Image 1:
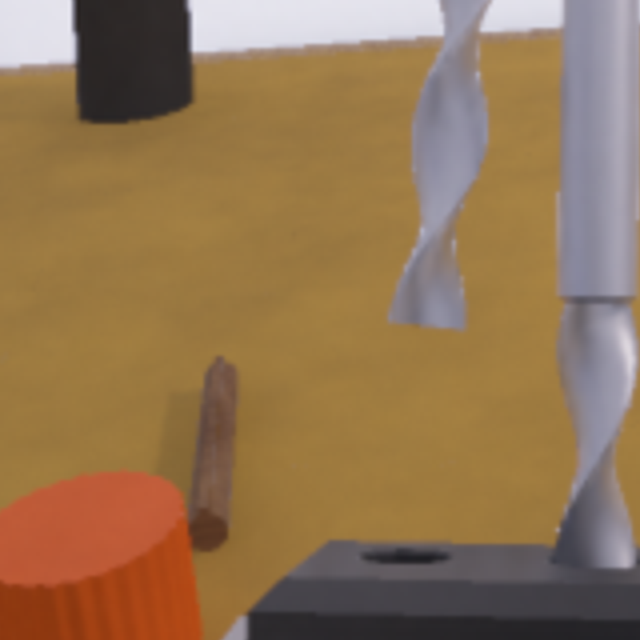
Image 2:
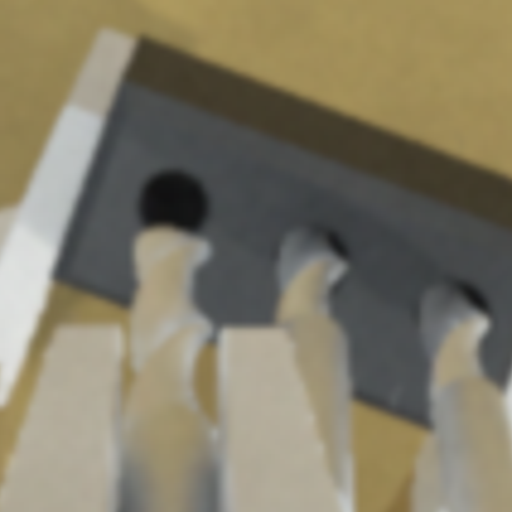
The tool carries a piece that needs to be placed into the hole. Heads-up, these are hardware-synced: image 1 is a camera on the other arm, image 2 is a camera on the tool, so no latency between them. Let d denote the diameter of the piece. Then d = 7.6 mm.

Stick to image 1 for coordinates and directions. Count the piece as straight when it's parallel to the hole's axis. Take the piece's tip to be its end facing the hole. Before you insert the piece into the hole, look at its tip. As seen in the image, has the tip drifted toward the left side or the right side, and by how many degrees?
The left side, 5 degrees
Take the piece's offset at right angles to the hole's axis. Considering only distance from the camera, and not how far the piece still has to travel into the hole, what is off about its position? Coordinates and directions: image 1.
It is too far from the camera
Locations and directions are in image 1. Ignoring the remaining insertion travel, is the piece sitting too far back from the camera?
Yes.
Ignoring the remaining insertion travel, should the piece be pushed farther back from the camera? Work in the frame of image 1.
No.
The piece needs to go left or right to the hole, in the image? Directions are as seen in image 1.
Left
